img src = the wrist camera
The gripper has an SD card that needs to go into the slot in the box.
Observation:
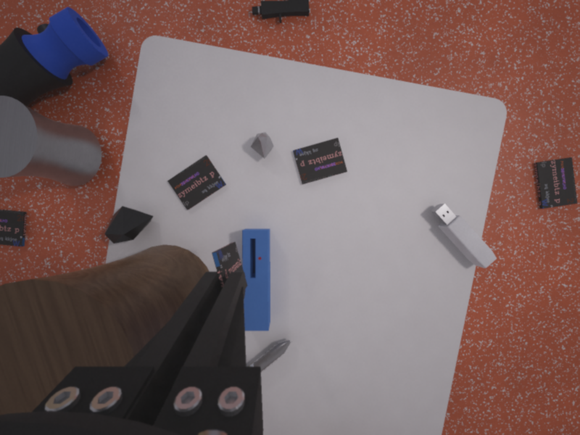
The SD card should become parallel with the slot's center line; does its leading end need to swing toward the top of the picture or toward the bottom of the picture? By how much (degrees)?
0 degrees
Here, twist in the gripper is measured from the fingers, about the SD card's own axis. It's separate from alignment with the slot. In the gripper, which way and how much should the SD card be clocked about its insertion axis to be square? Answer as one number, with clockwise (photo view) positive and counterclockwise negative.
15°
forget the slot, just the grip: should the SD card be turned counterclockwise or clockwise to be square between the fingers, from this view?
clockwise
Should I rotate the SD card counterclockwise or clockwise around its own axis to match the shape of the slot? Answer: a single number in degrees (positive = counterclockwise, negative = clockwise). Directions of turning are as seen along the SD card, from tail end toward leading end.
-15
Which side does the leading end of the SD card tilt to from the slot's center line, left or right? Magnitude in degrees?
1 degree right
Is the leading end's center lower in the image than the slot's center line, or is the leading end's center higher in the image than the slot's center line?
higher
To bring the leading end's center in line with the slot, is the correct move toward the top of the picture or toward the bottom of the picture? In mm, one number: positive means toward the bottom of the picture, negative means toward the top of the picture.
2.5
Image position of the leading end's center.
(239, 264)
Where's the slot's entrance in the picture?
(252, 258)
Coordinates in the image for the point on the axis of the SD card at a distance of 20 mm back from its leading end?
(229, 273)
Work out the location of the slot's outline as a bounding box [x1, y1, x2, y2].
[250, 238, 255, 278]
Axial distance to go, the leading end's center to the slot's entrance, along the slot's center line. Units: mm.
Hard to tell when looking along the axis: about 15 to 32 mm. A look from the side would help.
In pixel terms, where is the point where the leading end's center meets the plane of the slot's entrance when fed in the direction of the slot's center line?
(248, 254)
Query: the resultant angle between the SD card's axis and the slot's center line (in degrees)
1
